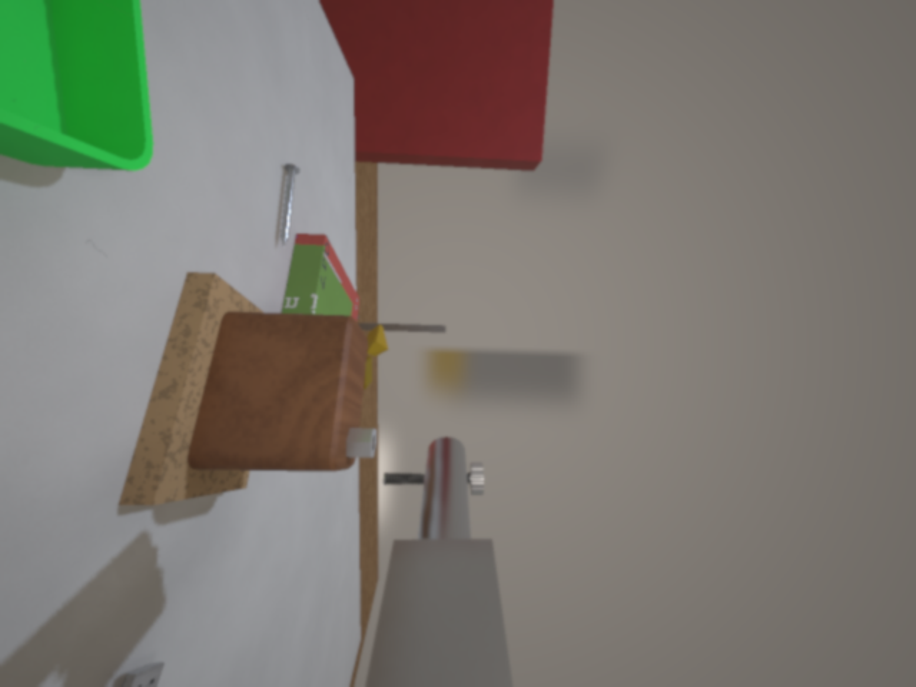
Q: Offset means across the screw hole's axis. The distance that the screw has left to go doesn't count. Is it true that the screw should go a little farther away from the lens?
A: Yes
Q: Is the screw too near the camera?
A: Yes
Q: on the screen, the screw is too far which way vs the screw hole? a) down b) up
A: a
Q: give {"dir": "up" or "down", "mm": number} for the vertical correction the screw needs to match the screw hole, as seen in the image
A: {"dir": "up", "mm": 13.9}
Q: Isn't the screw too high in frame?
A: No
